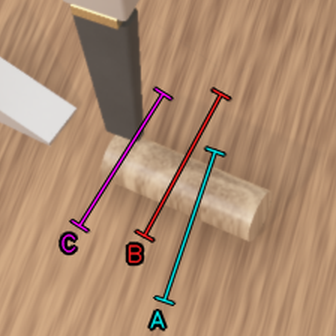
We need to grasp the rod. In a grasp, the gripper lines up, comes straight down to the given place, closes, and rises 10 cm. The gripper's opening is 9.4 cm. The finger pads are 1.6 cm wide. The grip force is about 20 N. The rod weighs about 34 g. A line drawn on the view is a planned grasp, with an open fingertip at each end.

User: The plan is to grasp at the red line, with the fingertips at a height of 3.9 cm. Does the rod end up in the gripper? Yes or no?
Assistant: No
